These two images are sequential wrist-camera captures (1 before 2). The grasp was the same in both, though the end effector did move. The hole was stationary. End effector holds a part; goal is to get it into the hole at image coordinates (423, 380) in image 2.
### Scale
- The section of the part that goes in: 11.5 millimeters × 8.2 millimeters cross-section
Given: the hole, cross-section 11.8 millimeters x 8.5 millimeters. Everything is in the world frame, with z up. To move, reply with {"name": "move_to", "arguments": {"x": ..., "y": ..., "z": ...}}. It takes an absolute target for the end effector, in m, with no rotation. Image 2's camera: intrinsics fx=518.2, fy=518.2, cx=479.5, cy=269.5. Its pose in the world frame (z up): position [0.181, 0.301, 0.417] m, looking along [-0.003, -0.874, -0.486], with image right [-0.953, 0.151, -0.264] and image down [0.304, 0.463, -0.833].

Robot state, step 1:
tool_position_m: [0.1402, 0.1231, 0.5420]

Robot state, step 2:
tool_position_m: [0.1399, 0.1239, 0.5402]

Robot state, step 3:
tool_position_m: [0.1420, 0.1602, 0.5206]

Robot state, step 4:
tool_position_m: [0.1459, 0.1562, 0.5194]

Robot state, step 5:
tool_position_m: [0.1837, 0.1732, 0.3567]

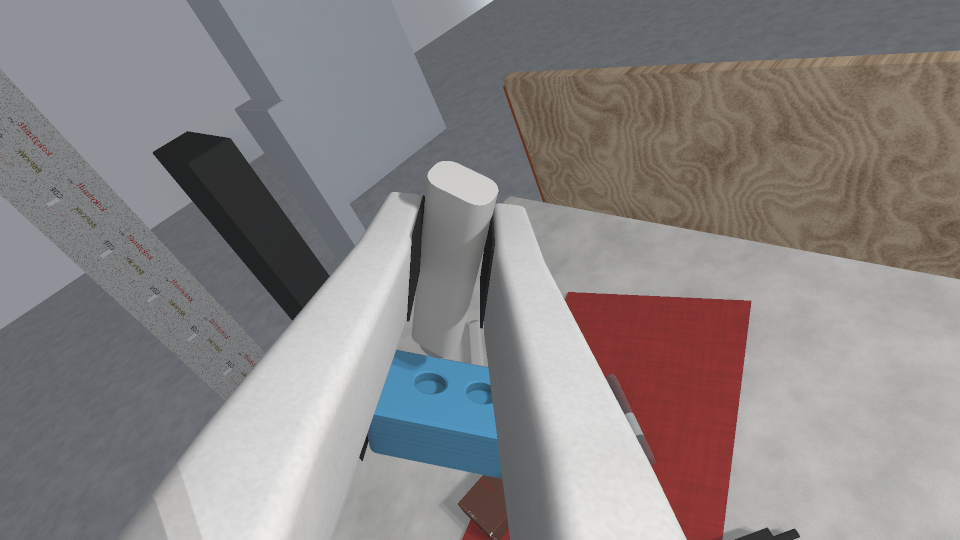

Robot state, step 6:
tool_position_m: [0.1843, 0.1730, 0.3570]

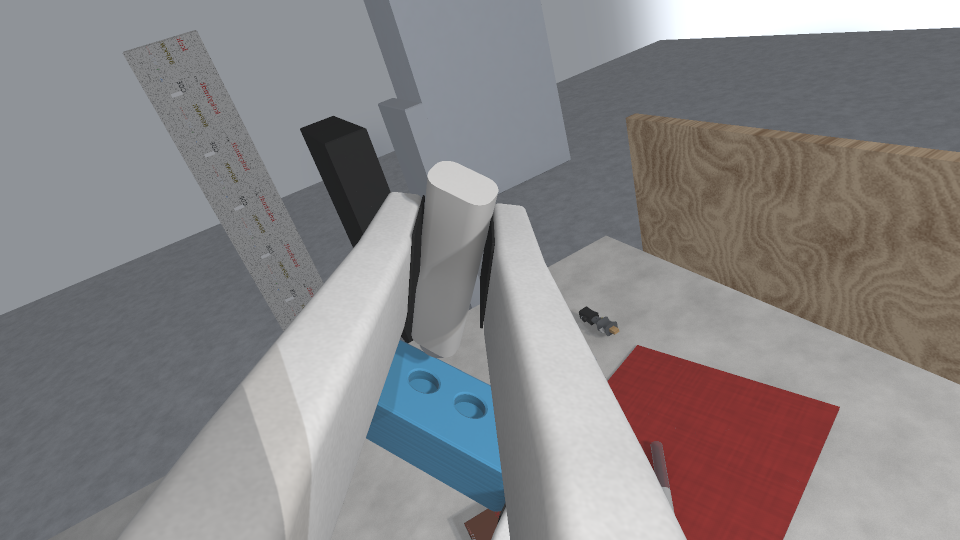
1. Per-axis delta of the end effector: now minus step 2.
[0.0444, 0.0491, -0.1832]
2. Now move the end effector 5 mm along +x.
{"name": "move_to", "arguments": {"x": 0.1893, "y": 0.1730, "z": 0.3570}}
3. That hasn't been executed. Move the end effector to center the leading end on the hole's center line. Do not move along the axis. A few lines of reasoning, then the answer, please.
Now at [0.1843, 0.1730, 0.3570]
Move by [0.0039, 0.0054, -0.0005]
x: 0.1843 + 0.0039 = 0.1882
y: 0.1730 + 0.0054 = 0.1784
z: 0.3570 - 0.0005 = 0.3565
Final answer: {"name": "move_to", "arguments": {"x": 0.1882, "y": 0.1784, "z": 0.3565}}
